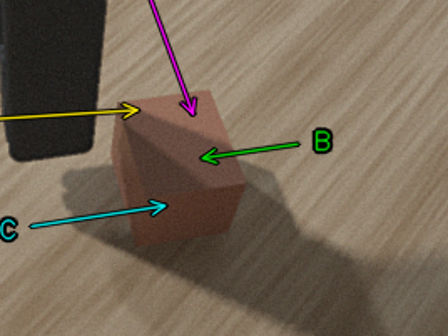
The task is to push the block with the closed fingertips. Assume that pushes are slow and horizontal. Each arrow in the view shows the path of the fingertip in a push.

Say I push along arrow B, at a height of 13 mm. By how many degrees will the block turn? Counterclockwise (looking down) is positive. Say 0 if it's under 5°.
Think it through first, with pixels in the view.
The push goes from [297, 144] to [202, 158].
In the view, it goes mostly left.
The center of mass is at [173, 167]. Projected to the push's height, it's at [174, 162].
The push's line passes through the center of mass.
Pushing left, through the center of mass, slides it with almost no turn.
Answer: 0
